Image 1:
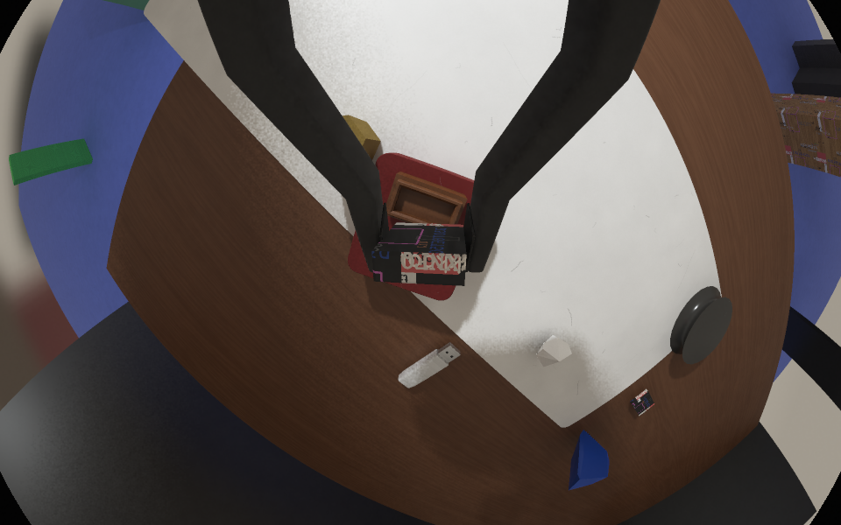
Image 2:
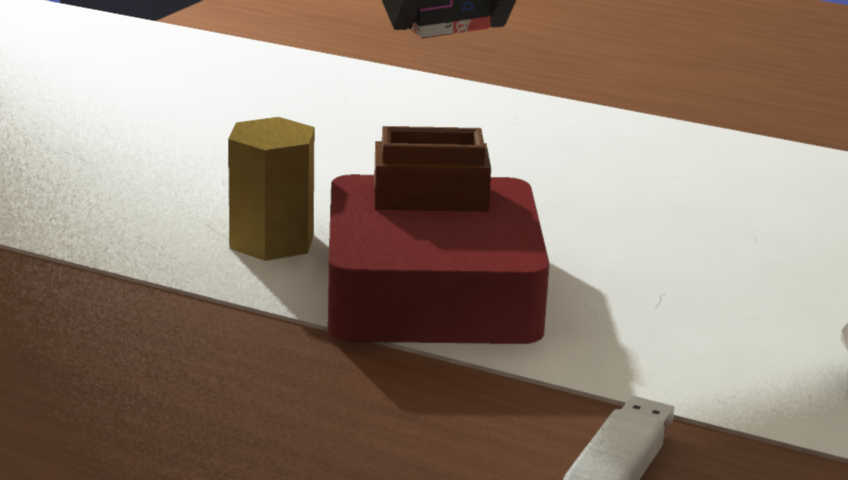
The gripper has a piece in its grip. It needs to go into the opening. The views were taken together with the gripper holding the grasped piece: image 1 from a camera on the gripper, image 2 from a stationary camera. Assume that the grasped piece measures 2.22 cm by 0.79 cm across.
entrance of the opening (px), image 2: [433, 136]
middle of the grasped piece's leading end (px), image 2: [450, 30]
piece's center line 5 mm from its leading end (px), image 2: [450, 14]
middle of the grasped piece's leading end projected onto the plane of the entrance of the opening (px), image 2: [446, 137]
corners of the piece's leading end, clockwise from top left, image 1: [399, 224], [460, 226], [460, 244], [399, 242]
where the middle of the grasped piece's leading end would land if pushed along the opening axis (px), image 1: [431, 213]
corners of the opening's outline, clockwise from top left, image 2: [390, 128], [474, 130], [476, 143], [391, 142]
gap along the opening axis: 33.7 mm

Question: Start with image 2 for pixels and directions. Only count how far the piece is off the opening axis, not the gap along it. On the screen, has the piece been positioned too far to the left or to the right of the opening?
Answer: It has been positioned too far to the right.
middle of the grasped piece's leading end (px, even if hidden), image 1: [429, 234]
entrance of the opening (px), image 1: [424, 208]
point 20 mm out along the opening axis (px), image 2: [435, 73]
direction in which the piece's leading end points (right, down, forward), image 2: [0.02, 0.91, 0.42]
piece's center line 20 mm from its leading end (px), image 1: [423, 253]

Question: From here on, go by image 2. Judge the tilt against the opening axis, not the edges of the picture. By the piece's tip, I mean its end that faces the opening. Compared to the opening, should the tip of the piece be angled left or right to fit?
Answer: Left.

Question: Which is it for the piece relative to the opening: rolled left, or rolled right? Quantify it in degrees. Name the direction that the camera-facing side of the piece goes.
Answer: 19° right

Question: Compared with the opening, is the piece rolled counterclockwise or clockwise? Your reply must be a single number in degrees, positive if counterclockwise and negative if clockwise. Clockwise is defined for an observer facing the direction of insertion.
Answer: +19

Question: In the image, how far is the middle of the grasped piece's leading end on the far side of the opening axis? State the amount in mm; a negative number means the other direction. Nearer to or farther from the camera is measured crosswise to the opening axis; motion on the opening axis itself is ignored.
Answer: -0.7
